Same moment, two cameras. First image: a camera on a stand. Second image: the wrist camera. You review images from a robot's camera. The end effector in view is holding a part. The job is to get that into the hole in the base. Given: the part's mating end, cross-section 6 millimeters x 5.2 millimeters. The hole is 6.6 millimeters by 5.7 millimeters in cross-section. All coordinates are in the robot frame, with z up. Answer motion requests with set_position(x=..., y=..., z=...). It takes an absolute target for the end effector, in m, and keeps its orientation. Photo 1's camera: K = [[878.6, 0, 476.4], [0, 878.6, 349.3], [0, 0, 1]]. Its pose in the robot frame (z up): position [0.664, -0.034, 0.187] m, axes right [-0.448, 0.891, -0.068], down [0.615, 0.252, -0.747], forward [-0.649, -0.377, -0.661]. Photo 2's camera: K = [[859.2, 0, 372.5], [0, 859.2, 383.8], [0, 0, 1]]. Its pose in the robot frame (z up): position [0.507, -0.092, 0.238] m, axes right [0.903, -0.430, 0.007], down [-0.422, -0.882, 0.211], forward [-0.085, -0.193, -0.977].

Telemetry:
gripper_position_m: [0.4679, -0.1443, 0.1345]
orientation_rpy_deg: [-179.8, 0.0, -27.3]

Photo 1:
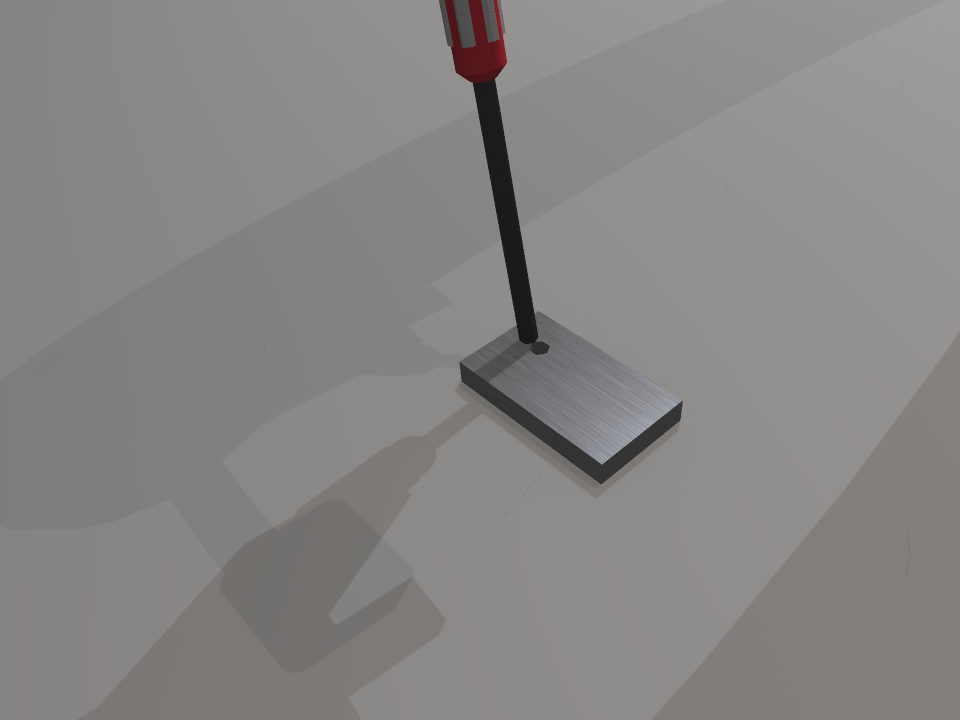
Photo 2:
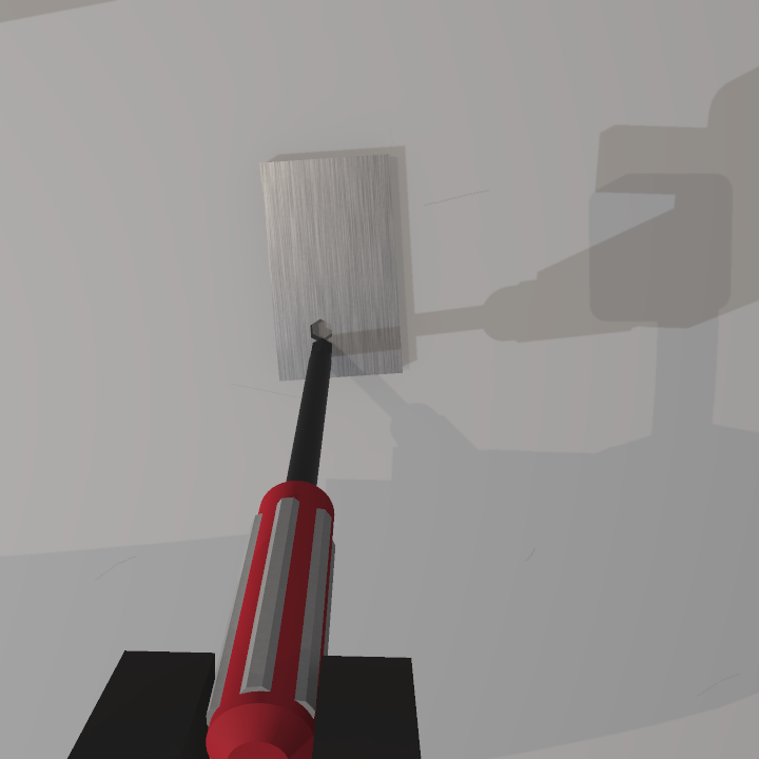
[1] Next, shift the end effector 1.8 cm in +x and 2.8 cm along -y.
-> set_position(x=0.4859, y=-0.1723, z=0.1345)
